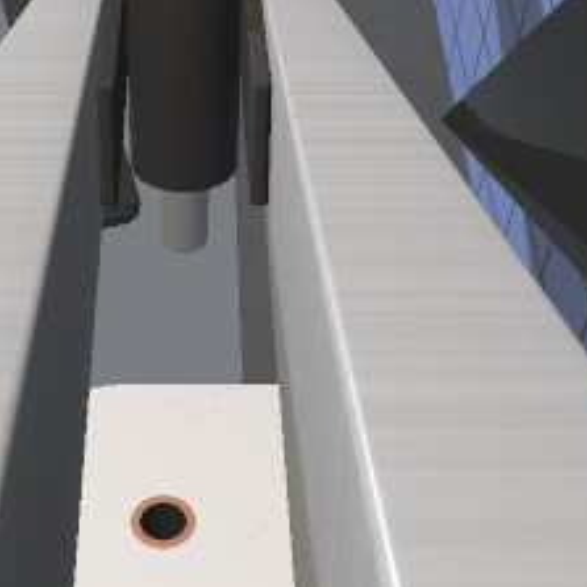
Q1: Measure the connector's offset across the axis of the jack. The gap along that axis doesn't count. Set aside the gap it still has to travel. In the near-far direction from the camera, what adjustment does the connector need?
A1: Move it farther from the camera.
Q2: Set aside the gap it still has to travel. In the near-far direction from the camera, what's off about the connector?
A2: It's too near the camera.
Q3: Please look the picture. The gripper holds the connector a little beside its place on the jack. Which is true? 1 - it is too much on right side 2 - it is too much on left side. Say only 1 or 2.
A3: 1
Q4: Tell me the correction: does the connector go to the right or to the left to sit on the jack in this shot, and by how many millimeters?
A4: To the left, 2.7 millimeters
